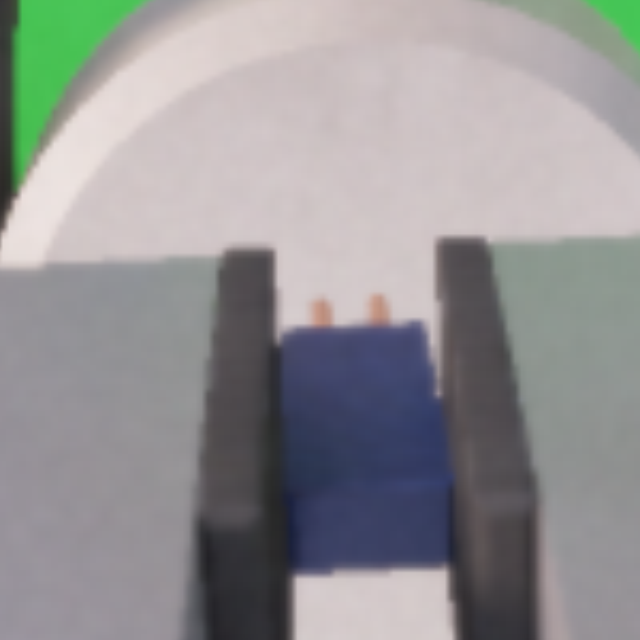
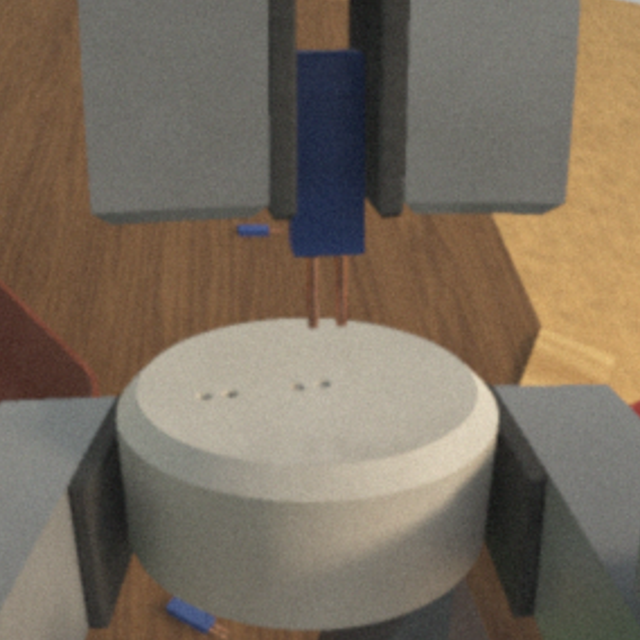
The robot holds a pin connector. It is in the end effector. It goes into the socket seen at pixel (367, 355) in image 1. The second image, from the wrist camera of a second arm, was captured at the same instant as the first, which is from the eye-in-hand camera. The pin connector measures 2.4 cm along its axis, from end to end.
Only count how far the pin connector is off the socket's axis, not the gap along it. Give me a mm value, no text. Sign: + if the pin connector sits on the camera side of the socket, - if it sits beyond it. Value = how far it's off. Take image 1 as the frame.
6

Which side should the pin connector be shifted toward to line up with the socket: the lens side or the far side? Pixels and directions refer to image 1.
the far side

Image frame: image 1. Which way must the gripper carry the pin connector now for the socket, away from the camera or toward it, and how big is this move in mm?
Away from the camera, 6 mm.

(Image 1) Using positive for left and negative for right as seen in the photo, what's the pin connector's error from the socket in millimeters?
+1 mm

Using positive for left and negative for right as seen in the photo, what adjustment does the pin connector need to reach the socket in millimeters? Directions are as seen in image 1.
-1 mm
